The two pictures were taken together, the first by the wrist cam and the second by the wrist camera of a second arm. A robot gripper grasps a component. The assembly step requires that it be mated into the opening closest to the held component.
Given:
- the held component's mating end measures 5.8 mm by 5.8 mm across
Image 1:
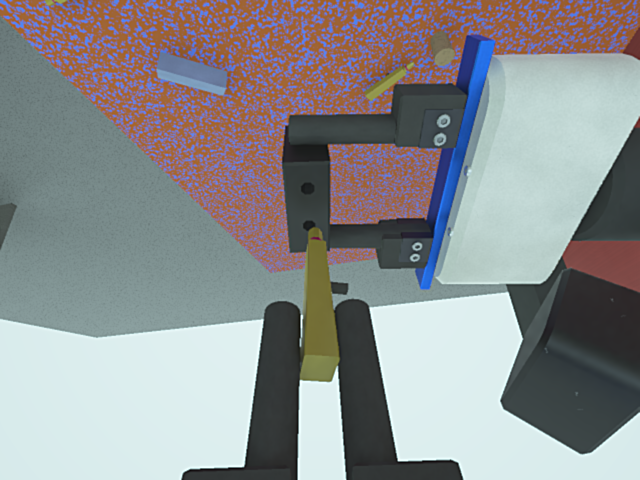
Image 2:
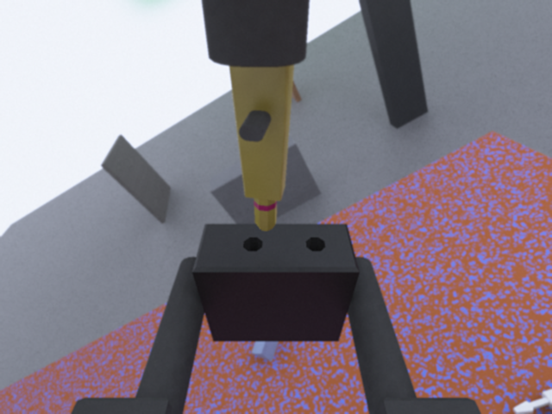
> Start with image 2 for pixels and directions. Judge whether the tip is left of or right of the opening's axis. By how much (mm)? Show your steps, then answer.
Tip at (265, 226), opening at (252, 244)
Gap along the axis ≈ 10.4 mm
Pushed straight in, it lands at (266, 250)
Its miss has a component of 13.4 px right
Scale that way ≈ 3.15 px/mm
Offset = 13.4 / 3.15 = 4.3 mm
Answer: right, 4.3 mm
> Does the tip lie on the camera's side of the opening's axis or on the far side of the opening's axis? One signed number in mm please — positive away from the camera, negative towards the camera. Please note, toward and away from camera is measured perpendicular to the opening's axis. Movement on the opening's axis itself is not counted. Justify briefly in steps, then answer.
Image 2: tip at (265, 226), opening at (252, 244)
Image 1: tip at (315, 230), opening at (309, 225)
Let g be the gap along the axis, d the offset away from image 2's camera, and s the offset to the right in image 2
s ≈ 4.3 mm
In image 2 it looks 4.8 mm out along the axis: 0.67 g + 0.74 d - 0.02 s = 4.8
In image 1 it looks 2.5 mm across the axis (right is positive): -1.0 d - 0.08 s = 2.5
Solving: g = 10.4 mm, d = -2.8 mm
Answer: -2.8
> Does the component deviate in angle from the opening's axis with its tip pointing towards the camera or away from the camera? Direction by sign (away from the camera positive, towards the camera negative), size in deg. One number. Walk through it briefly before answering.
Tip at (265, 226)
30 mm back along its center line: (264, 129)
If it were straight, that would be at (263, 131)
The difference has a component of 1.2 px away from the camera
At about 2.02 px/mm, that's 1.2 / 2.02 = 0.6 mm
Its back end leans asin(0.6 / 30) = 1° that way, so its tip points towards the camera
Answer: -1
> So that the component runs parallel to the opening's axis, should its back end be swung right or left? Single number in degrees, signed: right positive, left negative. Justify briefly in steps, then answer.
Tip at (265, 226)
30 mm back along its center line: (264, 129)
If it were straight, that would be at (263, 131)
The difference has a component of 1.3 px right
At about 4.43 px/mm, that's 1.3 / 4.43 = 0.3 mm
Its back end leans asin(0.3 / 30) = 1° that way, so its tip points left
Answer: -1
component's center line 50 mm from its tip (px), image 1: (317, 319)
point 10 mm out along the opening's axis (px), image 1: (309, 238)
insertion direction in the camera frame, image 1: [-0.05, -0.61, 0.79]
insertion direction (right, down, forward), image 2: [0.00, 0.76, 0.65]
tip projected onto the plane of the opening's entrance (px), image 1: (314, 217)
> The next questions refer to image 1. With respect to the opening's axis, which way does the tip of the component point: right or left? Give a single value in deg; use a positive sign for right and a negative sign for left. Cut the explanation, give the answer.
1
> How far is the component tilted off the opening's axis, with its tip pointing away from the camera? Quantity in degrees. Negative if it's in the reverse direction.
0
